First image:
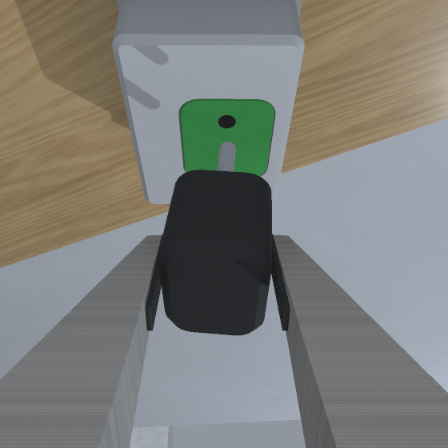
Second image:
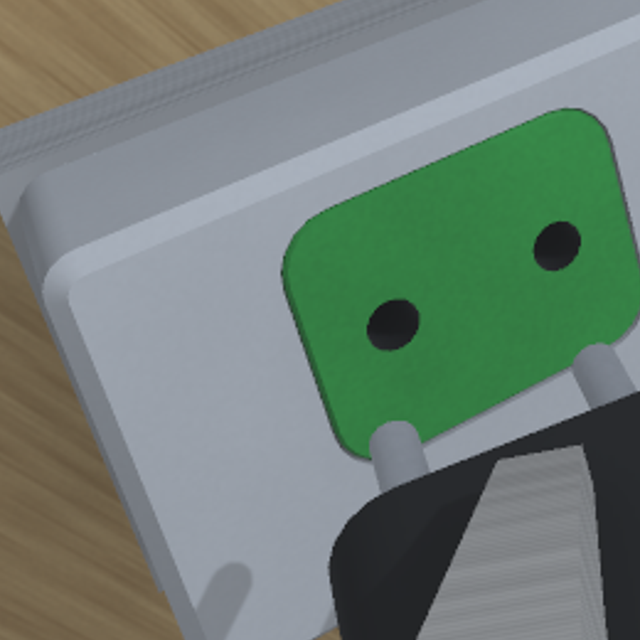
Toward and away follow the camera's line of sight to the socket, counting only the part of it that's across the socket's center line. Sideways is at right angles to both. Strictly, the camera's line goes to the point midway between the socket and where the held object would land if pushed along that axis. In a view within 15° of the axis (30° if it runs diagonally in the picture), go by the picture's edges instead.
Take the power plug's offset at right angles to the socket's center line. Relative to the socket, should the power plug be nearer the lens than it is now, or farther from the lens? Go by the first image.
Farther

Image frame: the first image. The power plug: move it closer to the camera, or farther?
Farther

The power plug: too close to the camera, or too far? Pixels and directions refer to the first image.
Too close

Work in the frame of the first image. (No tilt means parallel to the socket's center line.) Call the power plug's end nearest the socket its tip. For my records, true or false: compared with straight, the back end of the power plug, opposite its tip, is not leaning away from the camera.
True

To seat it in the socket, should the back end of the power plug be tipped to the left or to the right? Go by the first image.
right

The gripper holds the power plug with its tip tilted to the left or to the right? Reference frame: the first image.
The tip is tilted to the right.

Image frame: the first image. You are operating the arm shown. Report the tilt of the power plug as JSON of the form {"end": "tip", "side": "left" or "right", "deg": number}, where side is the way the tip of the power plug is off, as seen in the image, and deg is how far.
{"end": "tip", "side": "right", "deg": 5}
